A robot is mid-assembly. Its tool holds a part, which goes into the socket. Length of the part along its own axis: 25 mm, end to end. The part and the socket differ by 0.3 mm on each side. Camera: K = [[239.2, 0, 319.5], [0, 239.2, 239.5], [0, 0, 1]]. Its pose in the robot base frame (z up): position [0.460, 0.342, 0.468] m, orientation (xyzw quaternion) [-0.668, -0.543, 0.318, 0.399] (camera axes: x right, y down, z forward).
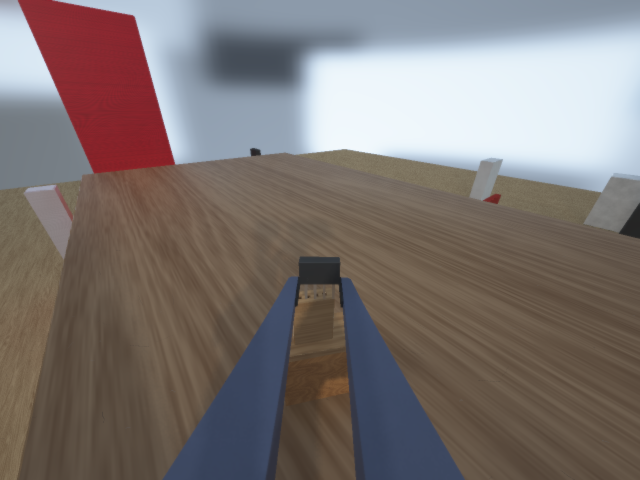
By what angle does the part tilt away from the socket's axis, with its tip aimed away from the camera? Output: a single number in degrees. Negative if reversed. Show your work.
Tip at (319,298)
20 mm back along its center line: (319,268)
If it were straight, that would be at (320,269)
The difference has a component of 1.2 px away from the camera
At about 1.11 px/mm, that's 1.2 / 1.11 = 1.1 mm
Its upper end leans asin(1.1 / 20) = 3° that way, so its tip points toward the camera
Final answer: -3
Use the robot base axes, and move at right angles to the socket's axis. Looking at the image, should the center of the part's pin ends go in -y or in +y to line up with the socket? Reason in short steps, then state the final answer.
Move right ≈ -4.4 mm, along [0.19, 0.98, 0.00]
Move away from the camera ≈ 6.8 mm, along [-0.98, 0.19, 0.00]
y: -4.4 × 0.98 + 6.8 × 0.19 = -3.0 mm
Final answer: -y
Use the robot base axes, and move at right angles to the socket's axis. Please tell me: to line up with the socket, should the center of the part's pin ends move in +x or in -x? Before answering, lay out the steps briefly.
Move right ≈ -4.4 mm, along [0.19, 0.98, 0.00]
Move away from the camera ≈ 6.8 mm, along [-0.98, 0.19, 0.00]
x: -4.4 × 0.19 + 6.8 × -0.98 = -7.5 mm
Final answer: -x
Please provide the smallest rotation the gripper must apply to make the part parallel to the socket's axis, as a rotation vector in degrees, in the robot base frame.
[0, 3, 0]
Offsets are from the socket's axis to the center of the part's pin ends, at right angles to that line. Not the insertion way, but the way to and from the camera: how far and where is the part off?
6.8 mm too close to the camera
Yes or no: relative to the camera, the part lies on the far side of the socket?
No
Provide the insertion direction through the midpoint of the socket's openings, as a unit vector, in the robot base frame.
[0.00, 0.00, -1.00]
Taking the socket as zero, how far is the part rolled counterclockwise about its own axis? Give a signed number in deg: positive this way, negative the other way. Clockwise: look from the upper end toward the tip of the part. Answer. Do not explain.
-13
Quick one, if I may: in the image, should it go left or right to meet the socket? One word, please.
left
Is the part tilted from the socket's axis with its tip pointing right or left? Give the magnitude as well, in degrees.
Right, 1°
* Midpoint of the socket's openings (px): (312,295)
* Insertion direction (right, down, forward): [-0.01, 0.88, 0.48]
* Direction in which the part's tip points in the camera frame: [0.00, 0.90, 0.43]
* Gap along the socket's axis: 4.3 mm
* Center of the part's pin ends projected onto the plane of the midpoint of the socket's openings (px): (319,303)
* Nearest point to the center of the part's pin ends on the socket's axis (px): (312,290)
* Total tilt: 3°
